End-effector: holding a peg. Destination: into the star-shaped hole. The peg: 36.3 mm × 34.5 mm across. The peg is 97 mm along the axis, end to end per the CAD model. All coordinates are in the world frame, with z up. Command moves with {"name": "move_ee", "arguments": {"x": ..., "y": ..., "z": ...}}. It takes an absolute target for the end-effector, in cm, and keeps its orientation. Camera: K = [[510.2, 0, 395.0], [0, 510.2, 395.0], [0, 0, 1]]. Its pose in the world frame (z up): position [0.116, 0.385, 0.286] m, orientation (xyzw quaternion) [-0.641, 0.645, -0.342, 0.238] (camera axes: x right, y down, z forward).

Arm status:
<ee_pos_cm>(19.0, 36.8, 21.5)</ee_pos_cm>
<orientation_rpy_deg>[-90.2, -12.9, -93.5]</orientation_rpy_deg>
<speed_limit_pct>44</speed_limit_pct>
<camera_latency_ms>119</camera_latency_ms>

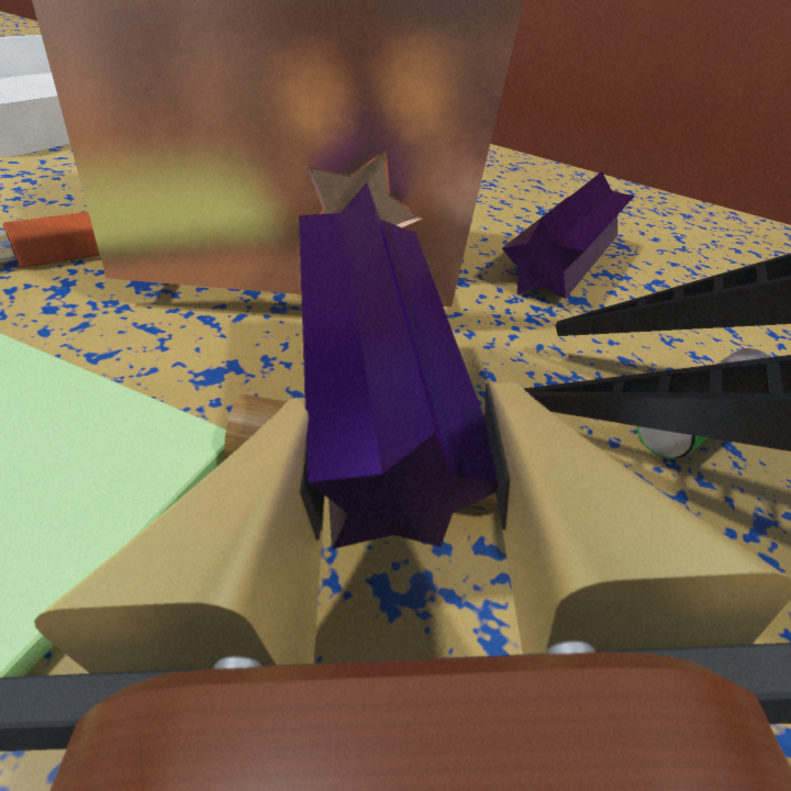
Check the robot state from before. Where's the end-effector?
(19.0, 36.8, 21.5)

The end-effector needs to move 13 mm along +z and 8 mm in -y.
{"name": "move_ee", "arguments": {"x": 19.0, "y": 36.0, "z": 22.8}}
